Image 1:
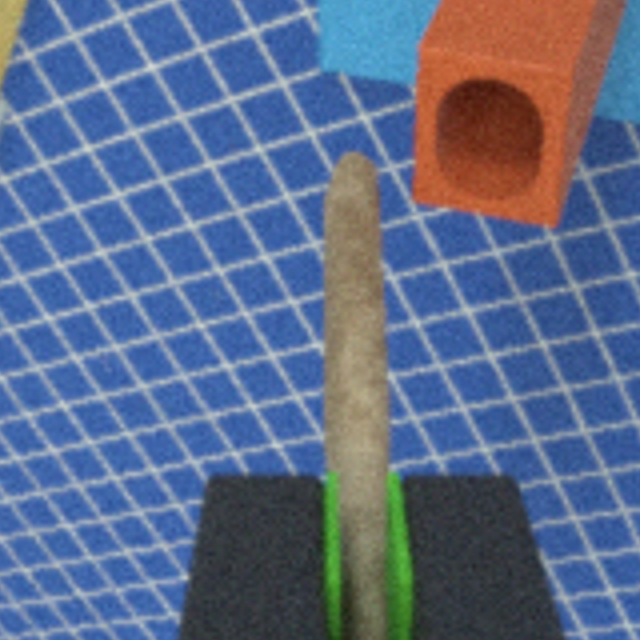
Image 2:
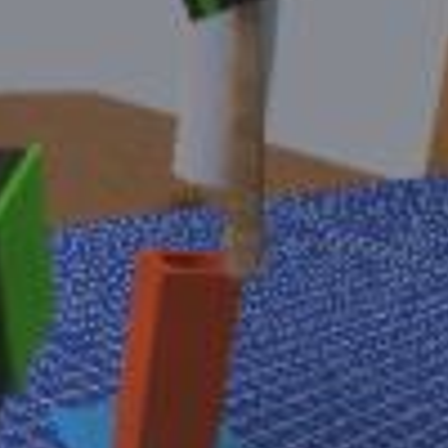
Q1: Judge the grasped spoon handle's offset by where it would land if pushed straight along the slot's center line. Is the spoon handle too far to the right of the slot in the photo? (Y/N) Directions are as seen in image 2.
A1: Y
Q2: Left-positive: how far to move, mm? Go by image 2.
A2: 13 mm
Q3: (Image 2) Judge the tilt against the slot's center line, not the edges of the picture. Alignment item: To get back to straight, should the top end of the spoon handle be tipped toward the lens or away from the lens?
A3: The top end should be tipped 15° toward the lens.
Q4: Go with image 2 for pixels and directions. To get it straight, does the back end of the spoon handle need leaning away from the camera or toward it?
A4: Toward the camera
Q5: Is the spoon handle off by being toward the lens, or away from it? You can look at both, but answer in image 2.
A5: Toward the lens, 12 mm.
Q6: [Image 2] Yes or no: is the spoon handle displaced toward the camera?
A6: Yes
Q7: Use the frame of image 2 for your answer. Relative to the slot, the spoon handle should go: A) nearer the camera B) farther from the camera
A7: B
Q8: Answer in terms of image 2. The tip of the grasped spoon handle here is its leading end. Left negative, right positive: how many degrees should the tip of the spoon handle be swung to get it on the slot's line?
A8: -8°
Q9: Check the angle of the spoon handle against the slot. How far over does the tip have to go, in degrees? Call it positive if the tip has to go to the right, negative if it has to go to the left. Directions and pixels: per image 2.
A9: -8°
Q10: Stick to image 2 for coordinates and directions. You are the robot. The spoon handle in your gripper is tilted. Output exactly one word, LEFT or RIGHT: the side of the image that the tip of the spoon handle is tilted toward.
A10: RIGHT
